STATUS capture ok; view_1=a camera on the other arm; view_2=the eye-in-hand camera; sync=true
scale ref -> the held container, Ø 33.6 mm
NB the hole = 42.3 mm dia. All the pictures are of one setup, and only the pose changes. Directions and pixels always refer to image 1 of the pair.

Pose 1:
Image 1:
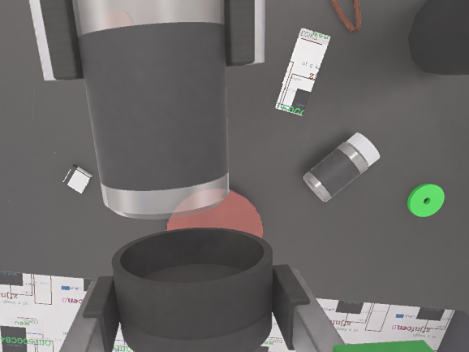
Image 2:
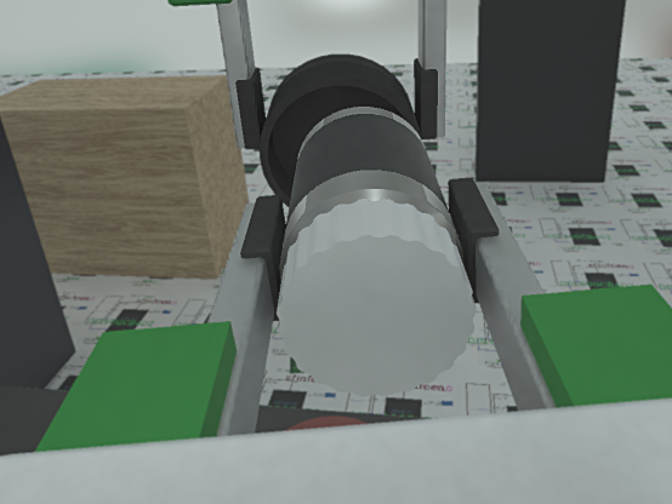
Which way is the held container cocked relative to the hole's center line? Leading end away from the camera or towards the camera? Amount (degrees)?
3.2° away
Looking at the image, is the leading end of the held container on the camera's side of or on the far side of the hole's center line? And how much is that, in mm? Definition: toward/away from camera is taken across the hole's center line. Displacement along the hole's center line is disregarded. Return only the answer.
4 mm to the camera's side
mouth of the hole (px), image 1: [191, 251]
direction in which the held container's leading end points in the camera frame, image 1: [0.08, 0.92, 0.39]

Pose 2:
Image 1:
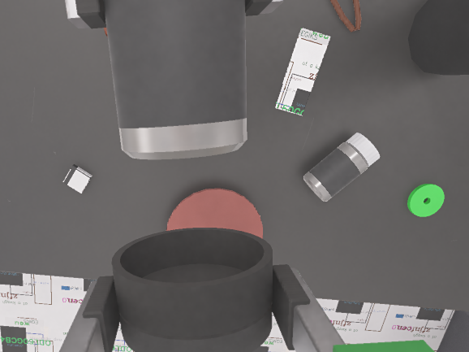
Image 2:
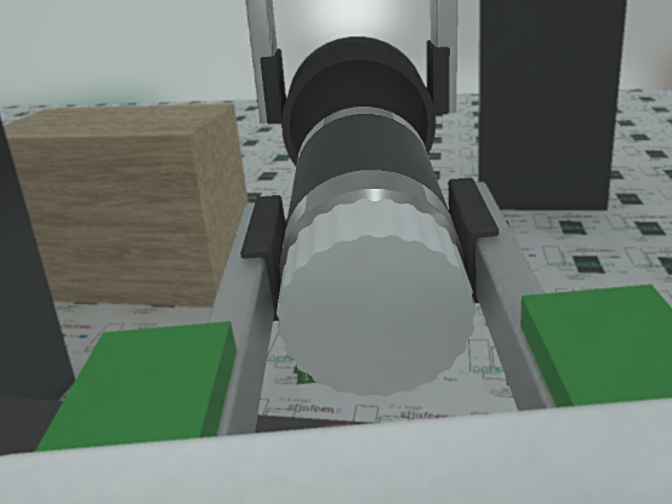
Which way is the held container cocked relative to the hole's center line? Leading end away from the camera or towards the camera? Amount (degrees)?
0.0°
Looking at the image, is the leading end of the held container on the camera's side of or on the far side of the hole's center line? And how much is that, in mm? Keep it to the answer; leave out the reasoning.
0 mm
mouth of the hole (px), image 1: [191, 251]
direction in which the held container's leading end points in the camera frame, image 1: [0.08, 0.94, 0.34]

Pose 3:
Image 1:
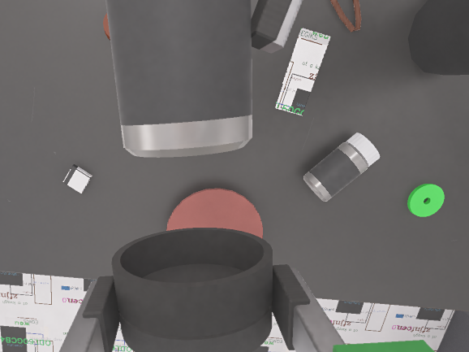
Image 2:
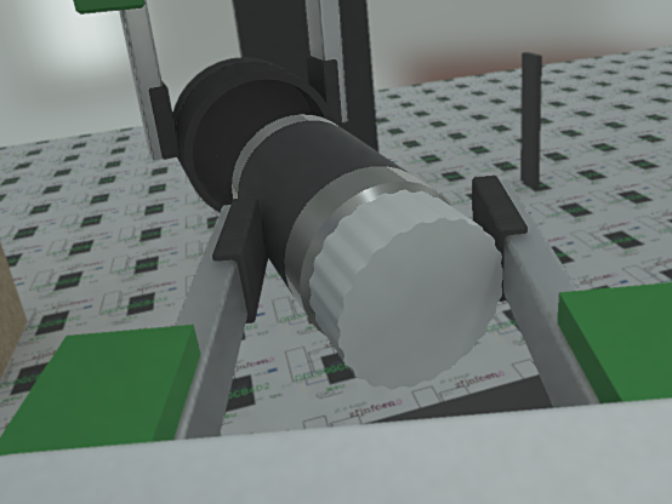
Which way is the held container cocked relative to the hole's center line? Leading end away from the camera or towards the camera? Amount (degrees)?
0.2° away
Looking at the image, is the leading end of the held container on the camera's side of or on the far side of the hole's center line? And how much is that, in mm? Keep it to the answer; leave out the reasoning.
3 mm to the camera's side
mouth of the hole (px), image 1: [191, 251]
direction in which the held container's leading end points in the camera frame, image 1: [0.08, 0.94, 0.34]

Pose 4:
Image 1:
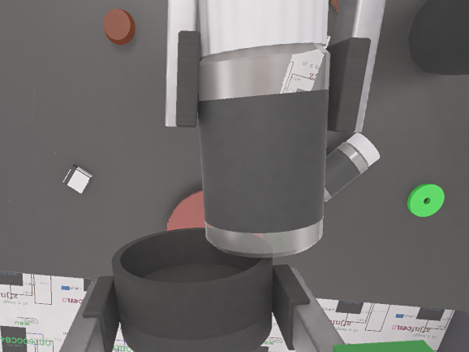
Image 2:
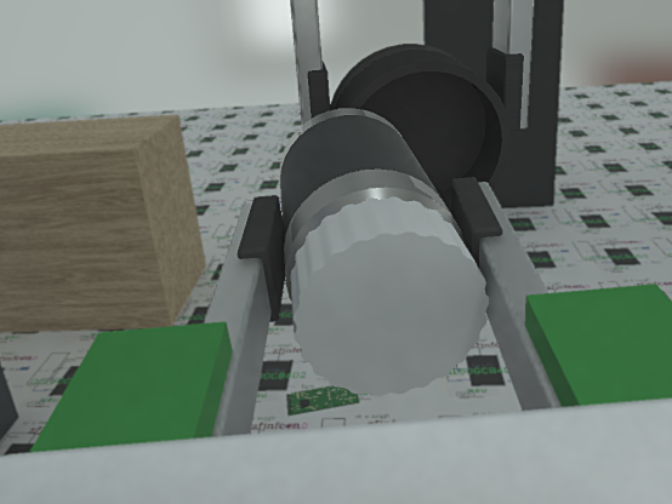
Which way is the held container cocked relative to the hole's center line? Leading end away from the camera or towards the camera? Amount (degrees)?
0.1° away
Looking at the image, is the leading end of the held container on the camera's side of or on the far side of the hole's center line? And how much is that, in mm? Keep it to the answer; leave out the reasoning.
4 mm to the far side
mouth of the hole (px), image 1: [191, 251]
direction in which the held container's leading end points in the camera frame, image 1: [0.09, 0.94, 0.34]

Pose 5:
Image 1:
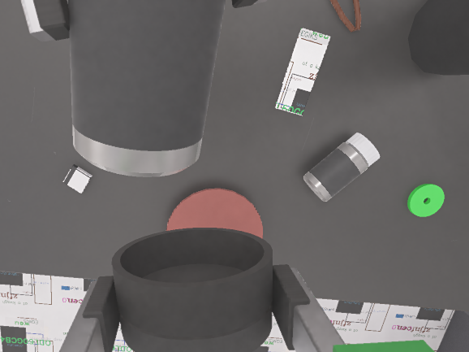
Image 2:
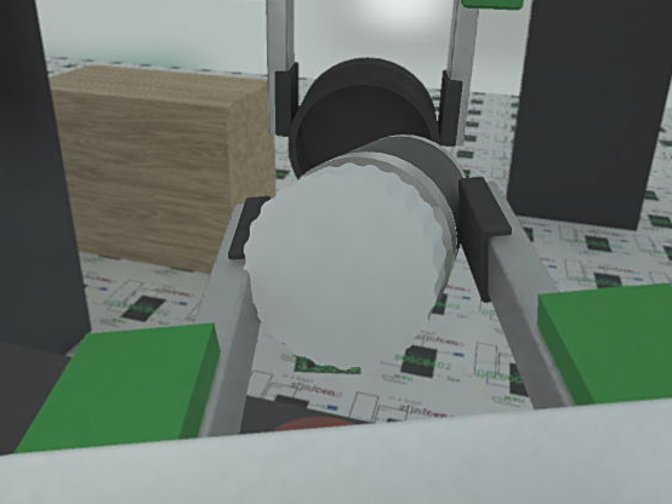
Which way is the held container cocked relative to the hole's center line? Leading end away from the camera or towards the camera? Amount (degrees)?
16.7° away
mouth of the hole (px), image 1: [191, 251]
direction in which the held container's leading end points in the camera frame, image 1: [-0.12, 0.81, 0.58]
